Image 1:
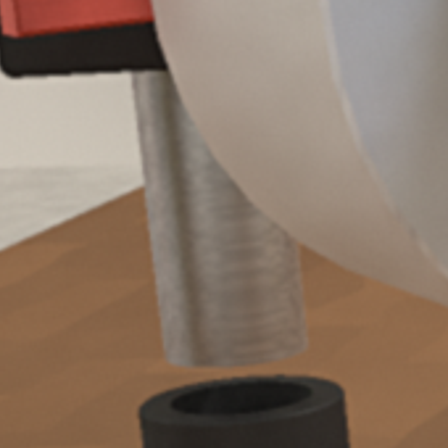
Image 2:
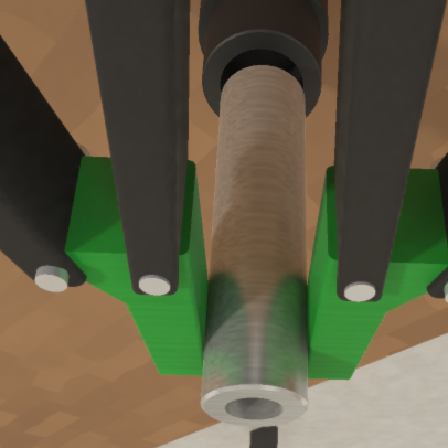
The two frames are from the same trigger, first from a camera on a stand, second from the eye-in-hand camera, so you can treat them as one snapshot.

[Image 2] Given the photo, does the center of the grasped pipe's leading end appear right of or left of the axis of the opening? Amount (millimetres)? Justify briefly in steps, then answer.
Tip at (262, 103), opening at (261, 87)
Gap along the axis ≈ 6.9 mm
Pushed straight in, it lands at (263, 82)
Its miss has a component of 1.5 px right
Scale that way ≈ 4.08 px/mm
Offset = 1.5 / 4.08 = 0.4 mm
Answer: Right, 0.4 mm

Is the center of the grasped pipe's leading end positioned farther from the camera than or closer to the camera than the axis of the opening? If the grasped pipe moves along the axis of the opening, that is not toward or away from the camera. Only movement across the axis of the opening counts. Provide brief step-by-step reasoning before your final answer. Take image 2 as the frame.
Image 2: tip at (262, 103), opening at (261, 87)
Image 1: tip at (236, 351), opening at (241, 397)
Let g be the gap along the axis, d the offset away from image 2's camera, and s the offset to the right in image 2
s ≈ 0.4 mm
In image 2 it looks 3.3 mm out along the axis: 0.64 g + 0.77 d = 3.3
In image 1 it looks 6.4 mm out along the axis: 0.98 g + 0.2 d - 0.07 s = 6.4
Solving: g = 6.8 mm, d = -1.4 mm
Answer: Closer

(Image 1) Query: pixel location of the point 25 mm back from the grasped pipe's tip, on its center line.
(216, 171)

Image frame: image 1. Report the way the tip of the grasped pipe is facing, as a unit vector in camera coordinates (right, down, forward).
[0.07, 0.92, 0.39]

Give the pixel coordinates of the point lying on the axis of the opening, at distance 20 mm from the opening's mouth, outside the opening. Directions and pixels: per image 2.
(260, 148)

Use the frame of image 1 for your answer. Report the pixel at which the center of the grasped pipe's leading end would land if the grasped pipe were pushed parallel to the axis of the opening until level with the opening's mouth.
(242, 400)
